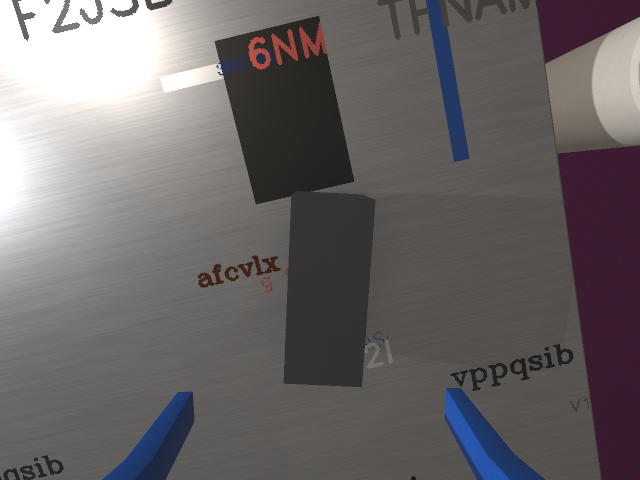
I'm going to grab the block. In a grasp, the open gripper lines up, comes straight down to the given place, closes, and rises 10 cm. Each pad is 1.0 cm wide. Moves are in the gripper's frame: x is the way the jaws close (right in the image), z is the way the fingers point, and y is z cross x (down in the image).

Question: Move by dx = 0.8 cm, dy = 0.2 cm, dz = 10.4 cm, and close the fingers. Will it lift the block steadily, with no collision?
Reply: No

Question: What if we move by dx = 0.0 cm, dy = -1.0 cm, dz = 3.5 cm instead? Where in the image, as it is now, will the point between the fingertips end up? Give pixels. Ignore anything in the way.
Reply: (318, 328)
